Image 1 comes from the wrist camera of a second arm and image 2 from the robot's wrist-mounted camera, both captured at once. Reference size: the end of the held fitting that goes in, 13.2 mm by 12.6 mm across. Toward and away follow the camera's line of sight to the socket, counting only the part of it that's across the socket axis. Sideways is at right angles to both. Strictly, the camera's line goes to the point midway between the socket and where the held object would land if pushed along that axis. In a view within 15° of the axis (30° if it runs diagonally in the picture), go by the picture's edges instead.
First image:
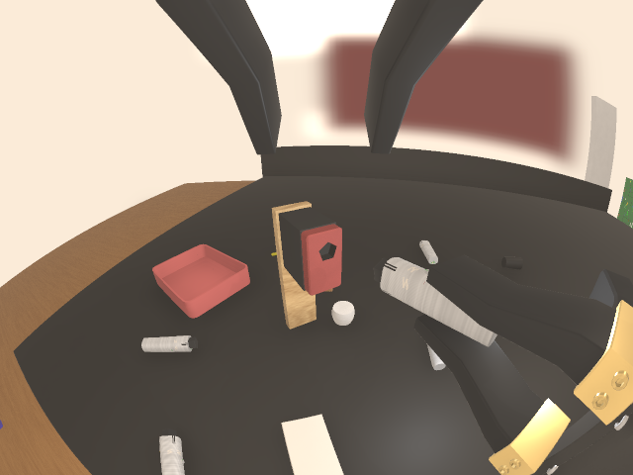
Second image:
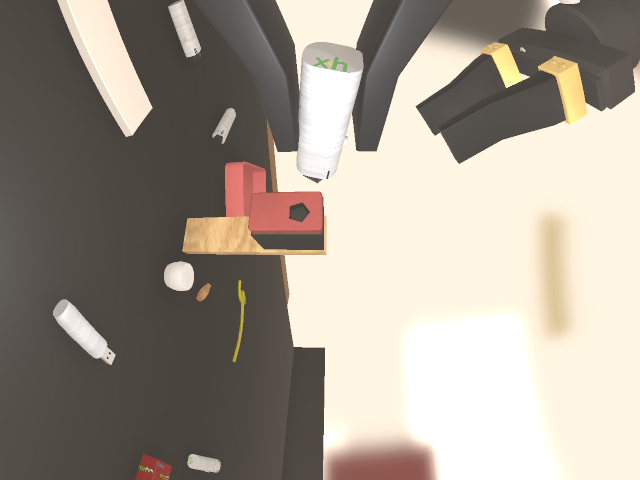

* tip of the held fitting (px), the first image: x=381, y=269
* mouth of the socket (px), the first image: x=328, y=251
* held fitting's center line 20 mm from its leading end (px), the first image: x=408, y=283
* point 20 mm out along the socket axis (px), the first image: x=343, y=263
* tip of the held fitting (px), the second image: x=315, y=171
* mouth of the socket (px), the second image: x=298, y=212
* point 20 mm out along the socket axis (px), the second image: x=295, y=200
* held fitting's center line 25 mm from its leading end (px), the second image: x=320, y=143
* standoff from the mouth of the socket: 55.9 mm
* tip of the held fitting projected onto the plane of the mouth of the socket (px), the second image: x=319, y=213
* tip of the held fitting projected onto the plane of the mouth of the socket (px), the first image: x=329, y=233
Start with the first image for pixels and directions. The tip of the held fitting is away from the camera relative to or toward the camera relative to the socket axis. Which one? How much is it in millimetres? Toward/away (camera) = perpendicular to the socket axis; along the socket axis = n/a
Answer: 9.6 mm toward
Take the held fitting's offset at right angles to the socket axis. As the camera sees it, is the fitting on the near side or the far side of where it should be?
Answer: the near side
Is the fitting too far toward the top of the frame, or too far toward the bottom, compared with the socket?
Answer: Too far toward the top
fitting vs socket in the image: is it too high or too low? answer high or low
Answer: high
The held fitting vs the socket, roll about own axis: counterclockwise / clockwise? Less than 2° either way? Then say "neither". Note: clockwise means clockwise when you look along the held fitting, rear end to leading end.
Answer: clockwise
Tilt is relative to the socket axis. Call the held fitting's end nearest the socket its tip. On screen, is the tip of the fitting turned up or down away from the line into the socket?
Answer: down
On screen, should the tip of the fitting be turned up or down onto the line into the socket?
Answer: up
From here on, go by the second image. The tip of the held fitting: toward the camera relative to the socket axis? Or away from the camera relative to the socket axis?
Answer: toward
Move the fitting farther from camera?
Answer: Yes
